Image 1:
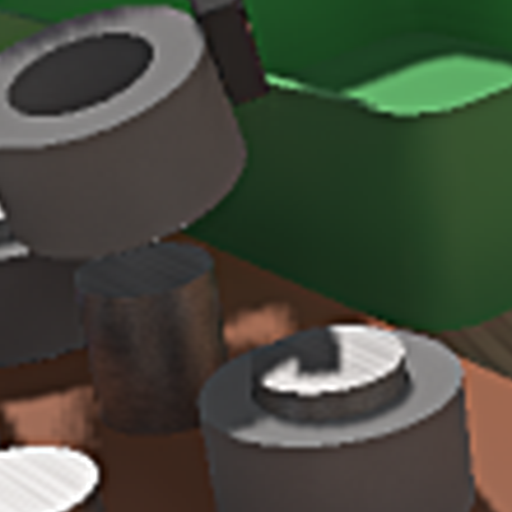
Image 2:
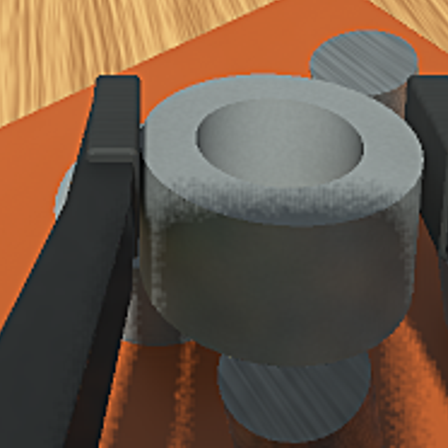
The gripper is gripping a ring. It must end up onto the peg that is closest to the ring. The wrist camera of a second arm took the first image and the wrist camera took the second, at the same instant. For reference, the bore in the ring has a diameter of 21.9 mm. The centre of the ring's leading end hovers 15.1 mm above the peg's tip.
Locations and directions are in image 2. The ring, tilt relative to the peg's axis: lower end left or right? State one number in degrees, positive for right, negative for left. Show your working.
Lower end at (274, 265)
10 mm back along its center line: (276, 201)
If it were straight, that would be at (262, 210)
The difference has a component of 15.4 px right
At about 7.51 px/mm, that's 15.4 / 7.51 = 2.1 mm
Its top leans asin(2.1 / 10) = 12° that way, so its lower end points left
Answer: -12
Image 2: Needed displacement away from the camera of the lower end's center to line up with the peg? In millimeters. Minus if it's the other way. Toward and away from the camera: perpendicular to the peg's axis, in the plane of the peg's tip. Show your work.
Image 2: lower end at (274, 265), peg at (293, 368)
Image 1: lower end at (127, 185), peg at (143, 269)
Let g be the gap along the axis, d the offset away from image 2's camera, and s the offset to the right in image 2
s ≈ 0.3 mm
In image 2 it looks 12.5 mm out along the axis: 0.61 g + 0.79 d = 12.5
In image 1 it looks 12.5 mm out along the axis: 0.93 g - 0.37 d - 0.03 s = 12.5
Solving: g = 15.1 mm, d = 4.2 mm
Answer: -4.2
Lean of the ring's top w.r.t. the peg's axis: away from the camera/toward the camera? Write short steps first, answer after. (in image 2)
If it were straight, the ring would be seen about 43° from end-on
It's seen about 53° from end-on
Its top leans 53 - 43 = 10° away from the camera, so its lower end points toward the camera
Answer: Away
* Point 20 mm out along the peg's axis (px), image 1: (120, 145)
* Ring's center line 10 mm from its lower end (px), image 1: (103, 128)
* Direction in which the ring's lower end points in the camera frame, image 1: [0.22, 0.73, 0.65]
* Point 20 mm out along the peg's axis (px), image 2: (271, 263)
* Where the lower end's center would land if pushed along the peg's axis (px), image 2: (289, 342)
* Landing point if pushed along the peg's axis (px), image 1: (145, 279)
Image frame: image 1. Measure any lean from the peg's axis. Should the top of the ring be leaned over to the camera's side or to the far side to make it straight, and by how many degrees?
To the far side, 10 degrees.
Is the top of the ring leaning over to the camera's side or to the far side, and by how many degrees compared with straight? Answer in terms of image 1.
To the camera's side, 10 degrees.
